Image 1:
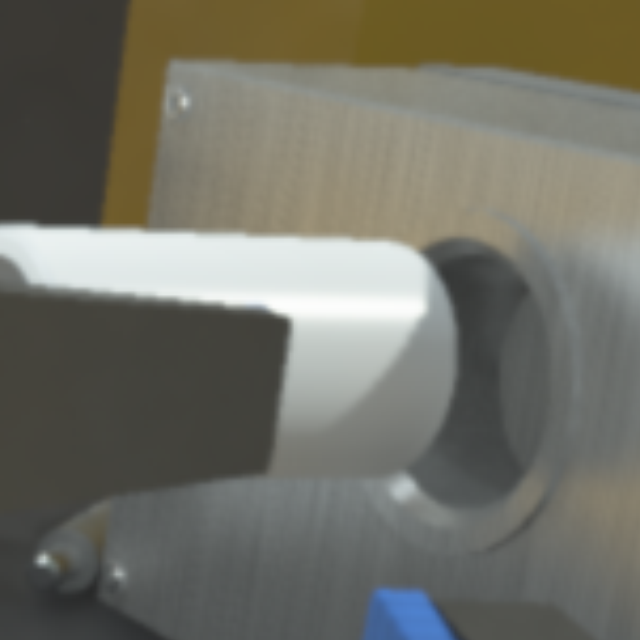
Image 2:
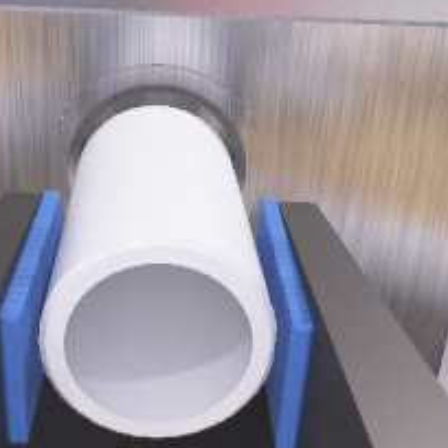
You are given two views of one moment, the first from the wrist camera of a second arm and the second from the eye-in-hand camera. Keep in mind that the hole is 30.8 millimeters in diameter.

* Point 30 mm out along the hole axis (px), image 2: (153,244)
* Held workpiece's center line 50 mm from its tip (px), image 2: (158,334)
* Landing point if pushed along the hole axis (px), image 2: (156,158)
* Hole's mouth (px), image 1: (451,383)
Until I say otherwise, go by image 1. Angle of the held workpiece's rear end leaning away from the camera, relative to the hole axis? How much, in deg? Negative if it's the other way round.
-2
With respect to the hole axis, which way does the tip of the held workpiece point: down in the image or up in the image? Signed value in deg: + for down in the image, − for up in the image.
1
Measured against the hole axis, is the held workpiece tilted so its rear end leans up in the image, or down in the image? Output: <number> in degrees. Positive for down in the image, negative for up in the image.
-1
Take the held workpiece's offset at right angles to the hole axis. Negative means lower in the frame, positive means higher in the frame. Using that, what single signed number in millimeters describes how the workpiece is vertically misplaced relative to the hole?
+3 mm
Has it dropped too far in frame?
No
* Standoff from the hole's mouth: 11 mm
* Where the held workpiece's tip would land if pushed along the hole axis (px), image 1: (454,360)
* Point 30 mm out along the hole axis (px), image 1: (239,386)
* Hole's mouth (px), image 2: (156,172)
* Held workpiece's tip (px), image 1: (375,361)
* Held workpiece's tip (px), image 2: (155,181)
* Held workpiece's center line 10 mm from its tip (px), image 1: (306,359)
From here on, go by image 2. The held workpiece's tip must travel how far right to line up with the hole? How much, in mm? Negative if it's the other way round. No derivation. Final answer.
0
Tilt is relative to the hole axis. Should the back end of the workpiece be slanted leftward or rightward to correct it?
It should be slanted leftward.
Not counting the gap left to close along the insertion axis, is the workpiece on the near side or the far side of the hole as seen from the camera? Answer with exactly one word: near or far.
near
